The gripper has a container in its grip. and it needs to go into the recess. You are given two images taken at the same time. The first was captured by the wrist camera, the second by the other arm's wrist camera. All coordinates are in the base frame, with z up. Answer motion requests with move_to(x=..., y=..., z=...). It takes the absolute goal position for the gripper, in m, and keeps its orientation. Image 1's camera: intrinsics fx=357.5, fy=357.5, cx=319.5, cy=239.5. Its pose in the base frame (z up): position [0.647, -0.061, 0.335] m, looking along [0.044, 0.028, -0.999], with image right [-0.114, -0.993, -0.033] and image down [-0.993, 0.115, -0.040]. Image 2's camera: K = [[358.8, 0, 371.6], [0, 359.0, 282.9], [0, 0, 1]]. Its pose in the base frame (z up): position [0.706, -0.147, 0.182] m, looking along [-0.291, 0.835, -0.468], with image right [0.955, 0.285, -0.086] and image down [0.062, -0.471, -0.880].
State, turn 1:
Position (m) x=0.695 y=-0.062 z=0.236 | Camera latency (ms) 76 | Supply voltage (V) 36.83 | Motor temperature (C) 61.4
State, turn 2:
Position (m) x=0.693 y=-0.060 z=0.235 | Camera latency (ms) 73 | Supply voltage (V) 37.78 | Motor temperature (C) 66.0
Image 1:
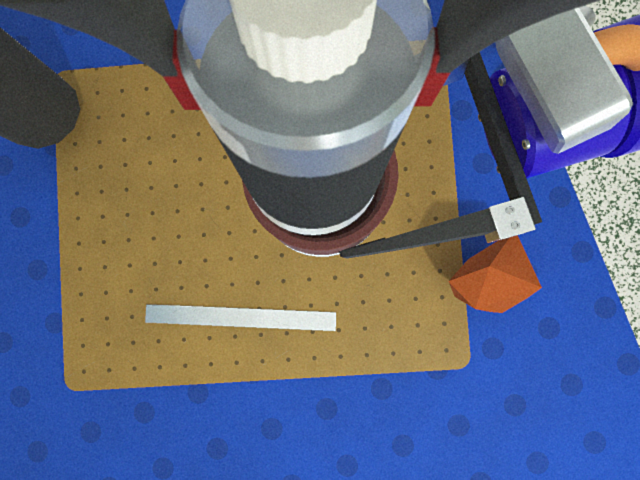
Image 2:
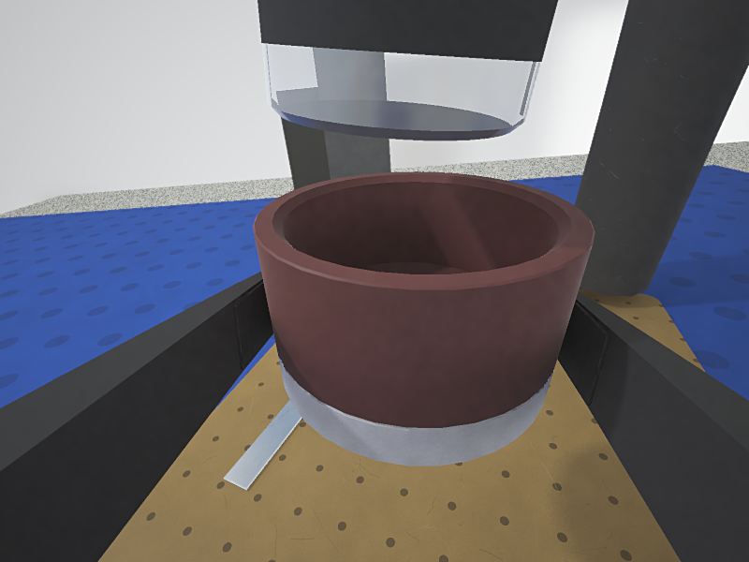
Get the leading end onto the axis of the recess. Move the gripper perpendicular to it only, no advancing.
move_to(x=0.699, y=-0.063, z=0.235)

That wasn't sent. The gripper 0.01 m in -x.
move_to(x=0.683, y=-0.060, z=0.235)

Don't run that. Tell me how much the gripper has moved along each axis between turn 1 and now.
x=-0.002 y=0.002 z=-0.001
